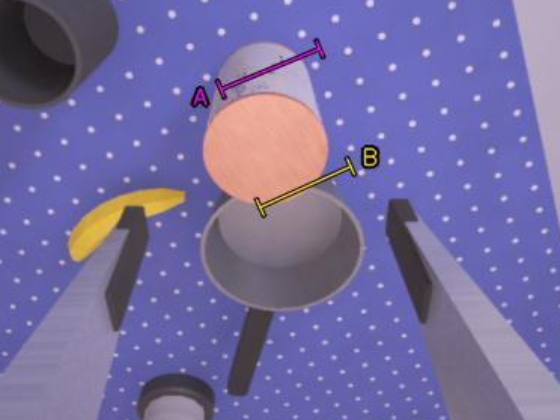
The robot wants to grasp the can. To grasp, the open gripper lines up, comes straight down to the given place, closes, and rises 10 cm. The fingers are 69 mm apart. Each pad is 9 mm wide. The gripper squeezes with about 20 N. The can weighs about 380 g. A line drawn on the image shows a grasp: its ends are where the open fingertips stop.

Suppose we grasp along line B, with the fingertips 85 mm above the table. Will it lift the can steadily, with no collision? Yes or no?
No
